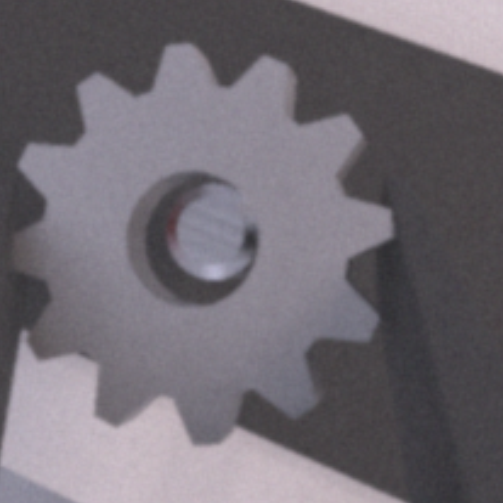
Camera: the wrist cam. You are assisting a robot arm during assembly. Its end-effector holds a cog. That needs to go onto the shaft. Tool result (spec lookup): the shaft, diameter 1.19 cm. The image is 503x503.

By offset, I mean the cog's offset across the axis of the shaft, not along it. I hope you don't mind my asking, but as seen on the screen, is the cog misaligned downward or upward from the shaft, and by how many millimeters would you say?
Downward, 1 mm
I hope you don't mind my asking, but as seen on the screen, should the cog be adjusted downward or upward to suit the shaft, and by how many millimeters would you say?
Upward, 1 mm
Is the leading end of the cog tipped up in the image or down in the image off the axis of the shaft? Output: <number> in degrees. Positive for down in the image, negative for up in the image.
0
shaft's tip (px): [210, 230]
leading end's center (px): [206, 240]
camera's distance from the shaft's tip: 15.0 cm
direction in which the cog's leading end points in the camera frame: [0.19, 0.18, 0.97]
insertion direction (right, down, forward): [0.19, 0.18, 0.97]
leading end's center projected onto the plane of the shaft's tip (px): [211, 241]
